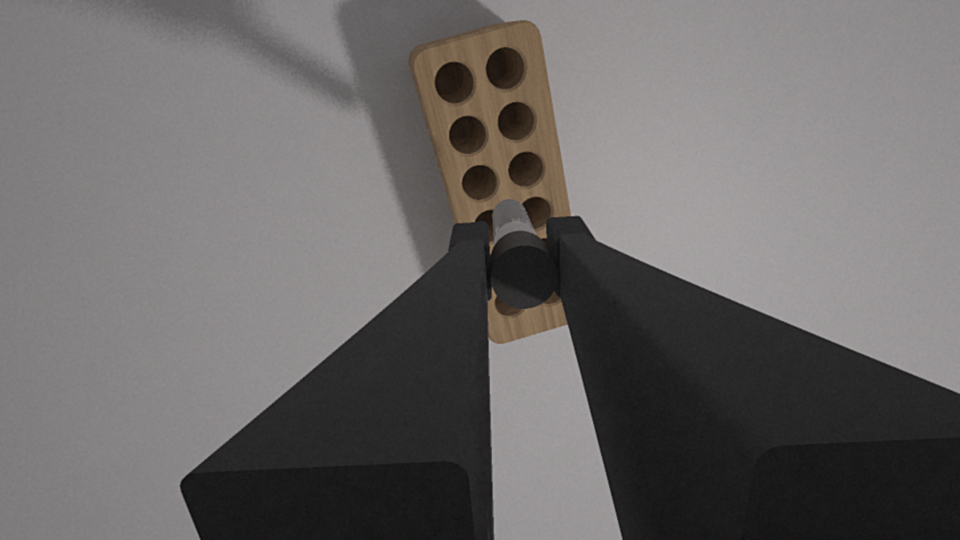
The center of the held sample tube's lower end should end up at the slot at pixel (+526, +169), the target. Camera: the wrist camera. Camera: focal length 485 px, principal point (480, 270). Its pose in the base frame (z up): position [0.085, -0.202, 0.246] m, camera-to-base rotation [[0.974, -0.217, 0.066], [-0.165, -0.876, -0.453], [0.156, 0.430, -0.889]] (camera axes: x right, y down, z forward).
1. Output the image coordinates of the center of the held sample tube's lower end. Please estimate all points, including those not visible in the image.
(509, 215)

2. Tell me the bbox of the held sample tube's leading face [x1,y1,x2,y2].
[494, 200, 524, 229]

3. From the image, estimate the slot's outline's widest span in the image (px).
37 px

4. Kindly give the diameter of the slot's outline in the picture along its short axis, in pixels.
34 px

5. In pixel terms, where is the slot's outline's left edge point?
(508, 170)

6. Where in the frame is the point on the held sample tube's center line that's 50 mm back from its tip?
(517, 249)

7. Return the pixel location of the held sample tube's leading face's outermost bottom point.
(508, 229)

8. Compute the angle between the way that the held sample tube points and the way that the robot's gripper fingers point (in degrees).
5.5°

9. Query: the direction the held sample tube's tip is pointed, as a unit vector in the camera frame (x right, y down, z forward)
[0.01, -0.29, 0.96]

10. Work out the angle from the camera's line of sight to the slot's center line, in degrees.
20.1°

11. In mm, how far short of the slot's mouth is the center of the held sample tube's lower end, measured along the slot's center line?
37.6 mm

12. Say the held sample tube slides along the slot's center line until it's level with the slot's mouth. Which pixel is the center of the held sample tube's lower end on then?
(491, 186)

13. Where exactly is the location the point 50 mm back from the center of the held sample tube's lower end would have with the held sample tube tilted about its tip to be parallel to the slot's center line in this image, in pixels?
(547, 275)

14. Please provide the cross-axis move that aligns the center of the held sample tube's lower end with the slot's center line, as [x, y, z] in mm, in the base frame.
[16.3, 4.1, 0.0]

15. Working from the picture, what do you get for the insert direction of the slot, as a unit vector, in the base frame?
[0.00, 0.00, -1.00]

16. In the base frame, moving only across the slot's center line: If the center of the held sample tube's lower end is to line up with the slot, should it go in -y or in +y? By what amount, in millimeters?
+y, 4.1 mm

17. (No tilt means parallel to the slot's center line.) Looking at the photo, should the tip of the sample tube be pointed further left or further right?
It should be pointed further left.

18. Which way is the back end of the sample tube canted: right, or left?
It's canted left.

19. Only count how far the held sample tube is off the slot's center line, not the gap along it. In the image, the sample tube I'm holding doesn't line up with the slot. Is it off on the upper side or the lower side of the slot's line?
lower

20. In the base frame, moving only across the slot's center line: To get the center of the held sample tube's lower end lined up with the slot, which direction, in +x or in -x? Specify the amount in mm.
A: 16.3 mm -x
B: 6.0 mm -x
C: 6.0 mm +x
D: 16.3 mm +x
D

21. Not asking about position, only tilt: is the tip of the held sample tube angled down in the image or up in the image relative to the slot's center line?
down

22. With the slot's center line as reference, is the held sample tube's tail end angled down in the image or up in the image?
up

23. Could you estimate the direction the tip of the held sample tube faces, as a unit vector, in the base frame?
[0.14, -0.18, -0.97]

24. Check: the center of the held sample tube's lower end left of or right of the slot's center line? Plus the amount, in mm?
left, 15.4 mm

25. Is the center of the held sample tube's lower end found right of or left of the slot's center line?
left
